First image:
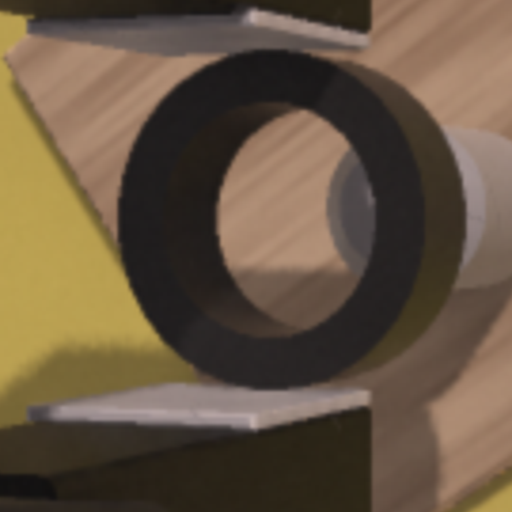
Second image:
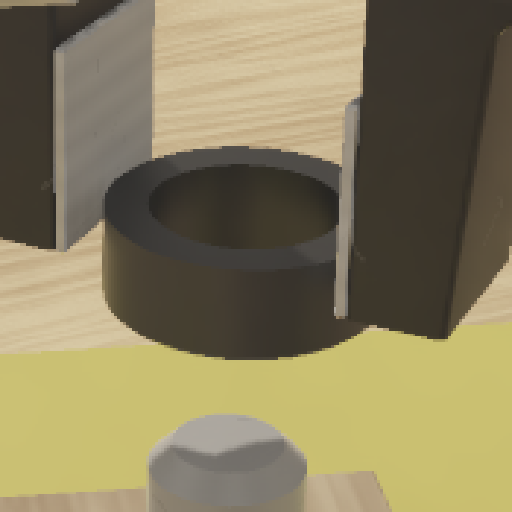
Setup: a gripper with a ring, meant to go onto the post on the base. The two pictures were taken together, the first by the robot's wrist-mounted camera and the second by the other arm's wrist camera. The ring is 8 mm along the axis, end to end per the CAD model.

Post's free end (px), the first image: (395, 207)
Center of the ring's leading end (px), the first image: (316, 219)
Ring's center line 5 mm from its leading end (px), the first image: (286, 219)
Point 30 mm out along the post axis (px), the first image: (214, 205)
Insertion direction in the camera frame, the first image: [0.33, 0.00, 0.94]
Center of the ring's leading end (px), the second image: (243, 293)
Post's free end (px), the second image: (228, 442)
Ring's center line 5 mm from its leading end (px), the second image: (245, 238)
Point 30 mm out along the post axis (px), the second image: (239, 116)
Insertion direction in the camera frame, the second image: [-0.03, 0.89, 0.45]
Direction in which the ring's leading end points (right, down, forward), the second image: [-0.03, 0.89, 0.45]
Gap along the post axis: 0.0145 m
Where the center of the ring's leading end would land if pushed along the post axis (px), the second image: (237, 445)
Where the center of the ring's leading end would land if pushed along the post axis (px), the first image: (395, 219)
